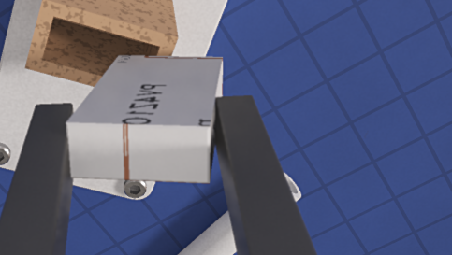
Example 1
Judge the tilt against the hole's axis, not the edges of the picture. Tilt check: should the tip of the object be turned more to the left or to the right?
left
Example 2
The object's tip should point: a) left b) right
a
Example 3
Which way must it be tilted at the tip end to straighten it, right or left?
left
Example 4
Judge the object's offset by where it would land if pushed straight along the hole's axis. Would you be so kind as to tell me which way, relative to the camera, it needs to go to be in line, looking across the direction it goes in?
Toward the camera
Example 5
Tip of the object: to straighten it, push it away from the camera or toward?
Toward
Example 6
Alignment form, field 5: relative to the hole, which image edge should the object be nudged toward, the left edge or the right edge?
Left edge
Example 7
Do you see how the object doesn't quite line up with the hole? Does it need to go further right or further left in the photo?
It needs to go further left.
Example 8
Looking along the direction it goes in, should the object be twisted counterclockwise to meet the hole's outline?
No.
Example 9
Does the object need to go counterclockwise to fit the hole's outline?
No
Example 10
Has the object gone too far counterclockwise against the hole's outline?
Yes
